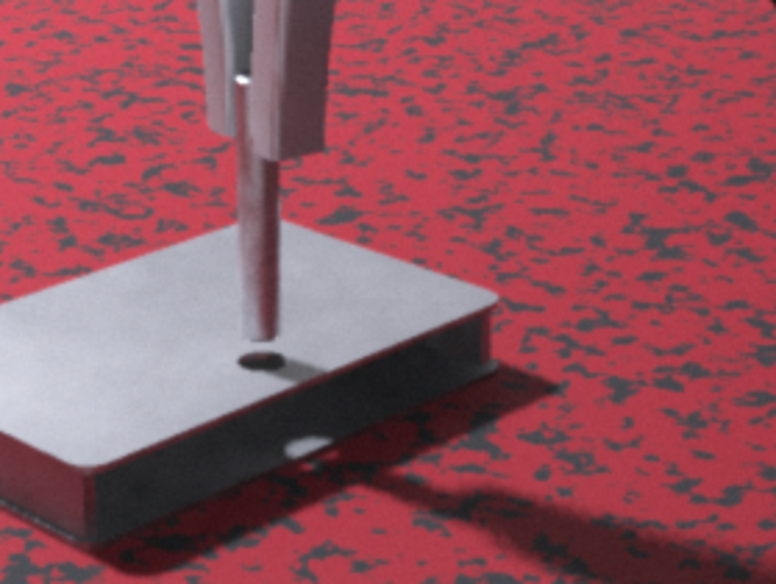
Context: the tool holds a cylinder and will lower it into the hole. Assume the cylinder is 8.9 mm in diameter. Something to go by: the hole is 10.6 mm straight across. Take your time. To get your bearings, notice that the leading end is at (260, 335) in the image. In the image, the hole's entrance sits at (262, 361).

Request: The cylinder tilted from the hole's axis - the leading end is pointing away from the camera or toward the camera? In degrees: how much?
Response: Toward, 0.1°

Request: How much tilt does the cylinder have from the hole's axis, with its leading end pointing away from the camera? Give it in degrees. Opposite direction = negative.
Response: -0.1

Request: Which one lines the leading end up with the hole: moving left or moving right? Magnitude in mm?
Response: Right, 0.3 mm

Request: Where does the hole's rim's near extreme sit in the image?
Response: (262, 371)

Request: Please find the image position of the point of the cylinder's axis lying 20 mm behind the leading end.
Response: (259, 244)

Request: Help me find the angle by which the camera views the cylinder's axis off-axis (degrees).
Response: 67.5°

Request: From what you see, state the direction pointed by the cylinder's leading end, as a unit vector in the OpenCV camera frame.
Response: [0.02, 0.97, 0.23]

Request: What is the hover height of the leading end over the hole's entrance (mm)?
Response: 5.5 mm

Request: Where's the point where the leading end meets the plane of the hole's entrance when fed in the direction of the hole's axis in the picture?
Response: (261, 360)
